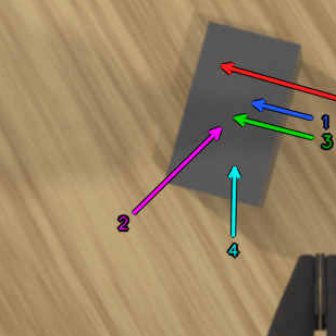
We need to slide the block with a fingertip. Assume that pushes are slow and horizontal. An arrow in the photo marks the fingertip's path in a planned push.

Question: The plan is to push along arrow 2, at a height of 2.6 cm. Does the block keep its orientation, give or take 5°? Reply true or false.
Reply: true
